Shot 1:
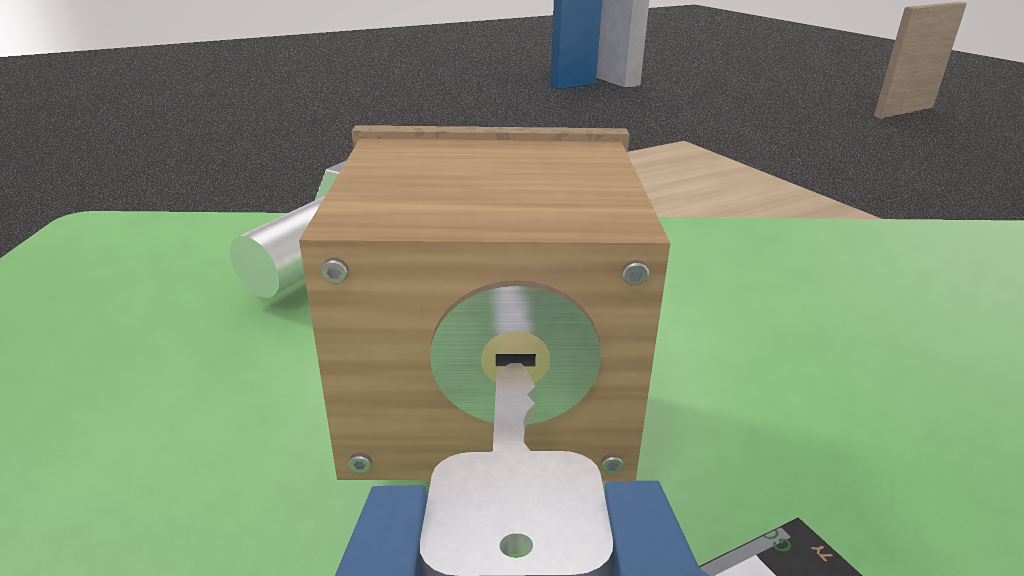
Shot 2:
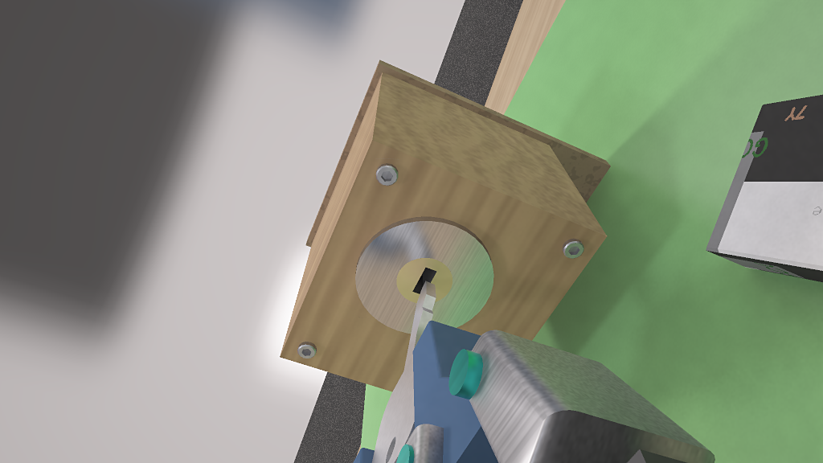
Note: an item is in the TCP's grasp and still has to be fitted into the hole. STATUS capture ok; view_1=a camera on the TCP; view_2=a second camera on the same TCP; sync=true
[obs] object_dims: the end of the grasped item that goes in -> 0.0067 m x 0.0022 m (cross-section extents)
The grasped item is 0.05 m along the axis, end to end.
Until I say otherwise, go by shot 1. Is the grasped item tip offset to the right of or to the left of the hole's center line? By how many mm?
0.0 mm
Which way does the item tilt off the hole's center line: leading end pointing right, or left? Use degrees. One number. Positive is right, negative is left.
1
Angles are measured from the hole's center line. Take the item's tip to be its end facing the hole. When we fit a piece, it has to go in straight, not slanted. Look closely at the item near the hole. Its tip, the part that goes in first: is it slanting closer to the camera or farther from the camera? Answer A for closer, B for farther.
B
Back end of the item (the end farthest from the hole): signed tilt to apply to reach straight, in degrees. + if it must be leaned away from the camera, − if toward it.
8°
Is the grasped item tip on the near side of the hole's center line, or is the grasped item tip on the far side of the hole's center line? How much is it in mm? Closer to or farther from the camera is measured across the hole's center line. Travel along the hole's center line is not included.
0.9 mm to the far side
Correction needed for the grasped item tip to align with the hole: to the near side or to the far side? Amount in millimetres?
0.9 mm to the near side
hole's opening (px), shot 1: (515, 360)
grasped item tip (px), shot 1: (515, 368)
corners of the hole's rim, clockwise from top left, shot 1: (495, 353), (535, 354), (535, 366), (495, 366)
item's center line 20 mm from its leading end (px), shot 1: (515, 431)
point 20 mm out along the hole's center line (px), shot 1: (517, 435)
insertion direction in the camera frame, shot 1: [-0.01, -0.50, 0.87]
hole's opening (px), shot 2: (424, 281)
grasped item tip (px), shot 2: (428, 286)
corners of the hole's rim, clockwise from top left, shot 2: (425, 267), (437, 271), (423, 295), (412, 291)
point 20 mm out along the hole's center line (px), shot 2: (427, 341)
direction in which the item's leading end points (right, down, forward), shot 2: [0.12, -0.46, 0.88]
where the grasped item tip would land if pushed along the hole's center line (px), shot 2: (428, 282)
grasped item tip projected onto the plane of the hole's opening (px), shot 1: (515, 364)
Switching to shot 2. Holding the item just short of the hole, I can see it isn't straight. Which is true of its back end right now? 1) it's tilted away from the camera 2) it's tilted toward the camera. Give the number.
2
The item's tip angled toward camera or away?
away
